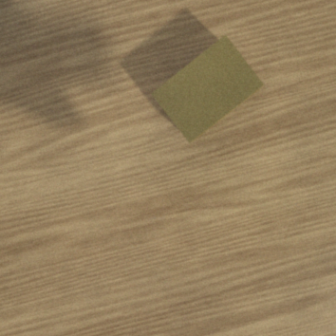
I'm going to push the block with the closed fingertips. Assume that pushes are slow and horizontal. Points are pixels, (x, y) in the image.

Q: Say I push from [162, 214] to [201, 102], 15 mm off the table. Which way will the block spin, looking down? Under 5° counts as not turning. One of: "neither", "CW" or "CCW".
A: neither
